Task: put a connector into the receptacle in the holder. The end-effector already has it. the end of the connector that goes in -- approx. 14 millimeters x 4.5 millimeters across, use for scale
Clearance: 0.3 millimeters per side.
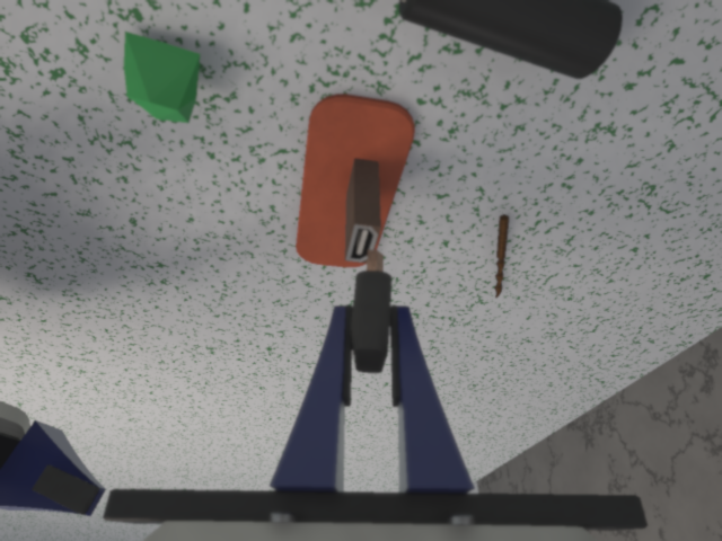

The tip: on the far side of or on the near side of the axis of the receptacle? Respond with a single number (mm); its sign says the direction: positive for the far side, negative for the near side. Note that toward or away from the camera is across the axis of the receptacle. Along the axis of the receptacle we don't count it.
-0.7
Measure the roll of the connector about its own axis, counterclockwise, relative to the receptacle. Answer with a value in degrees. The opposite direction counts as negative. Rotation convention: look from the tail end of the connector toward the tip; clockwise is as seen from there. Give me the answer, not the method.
+11
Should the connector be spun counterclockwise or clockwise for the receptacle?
Clockwise
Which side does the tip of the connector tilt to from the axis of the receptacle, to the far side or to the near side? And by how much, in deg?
2 degrees to the near side
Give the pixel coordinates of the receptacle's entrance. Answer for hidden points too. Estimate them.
(362, 244)
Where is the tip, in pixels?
(375, 263)
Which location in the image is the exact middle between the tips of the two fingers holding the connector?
(371, 310)
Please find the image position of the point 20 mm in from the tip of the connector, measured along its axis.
(371, 324)
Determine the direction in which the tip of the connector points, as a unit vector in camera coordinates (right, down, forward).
[0.08, -0.82, 0.56]
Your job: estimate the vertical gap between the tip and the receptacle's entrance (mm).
7.9
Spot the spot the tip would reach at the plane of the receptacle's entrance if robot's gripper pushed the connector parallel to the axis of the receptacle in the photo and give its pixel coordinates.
(375, 243)
